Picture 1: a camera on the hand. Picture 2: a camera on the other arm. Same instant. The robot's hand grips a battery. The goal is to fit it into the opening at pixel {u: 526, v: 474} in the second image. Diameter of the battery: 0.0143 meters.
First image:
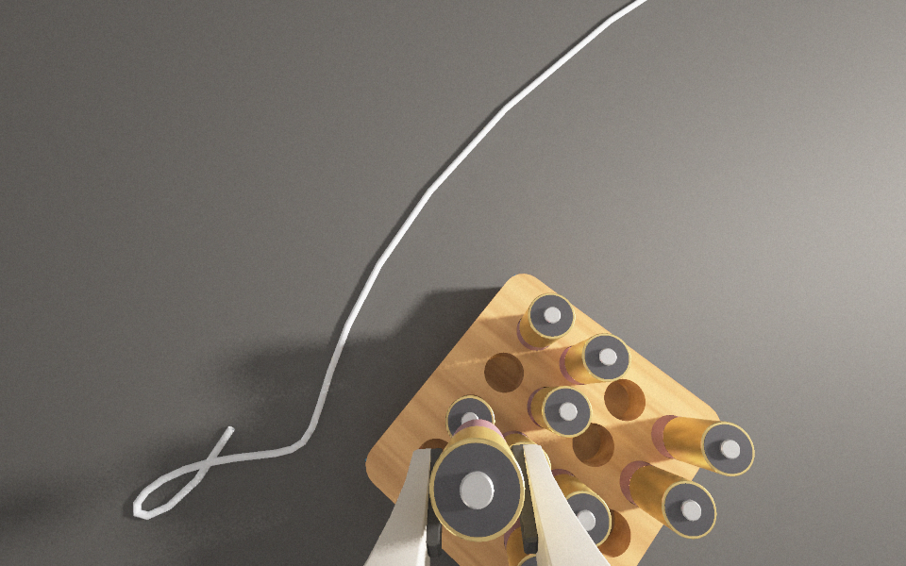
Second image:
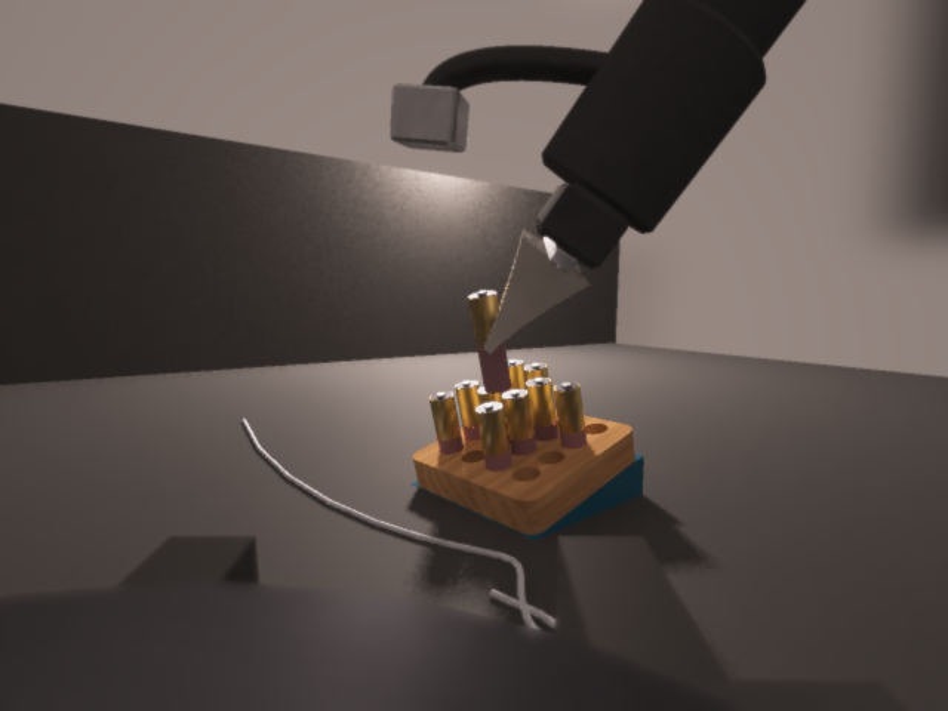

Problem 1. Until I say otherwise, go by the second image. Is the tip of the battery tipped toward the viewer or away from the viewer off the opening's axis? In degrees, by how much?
away, 1°
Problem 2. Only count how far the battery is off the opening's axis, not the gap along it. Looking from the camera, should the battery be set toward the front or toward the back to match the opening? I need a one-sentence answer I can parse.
It should be set toward the front.
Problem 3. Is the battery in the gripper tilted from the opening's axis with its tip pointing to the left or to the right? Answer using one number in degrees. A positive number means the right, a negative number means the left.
0
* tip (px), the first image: (478, 447)
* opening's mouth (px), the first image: (436, 460)
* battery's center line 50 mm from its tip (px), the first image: (476, 488)
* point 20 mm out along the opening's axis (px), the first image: (430, 470)
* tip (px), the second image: (498, 388)
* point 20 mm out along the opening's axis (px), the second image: (520, 438)
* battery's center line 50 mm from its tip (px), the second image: (482, 294)
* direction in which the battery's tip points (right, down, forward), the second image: [0.17, 0.94, 0.28]
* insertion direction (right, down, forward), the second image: [0.17, 0.95, 0.27]
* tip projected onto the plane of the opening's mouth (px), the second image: (510, 461)
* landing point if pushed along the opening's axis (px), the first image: (476, 433)
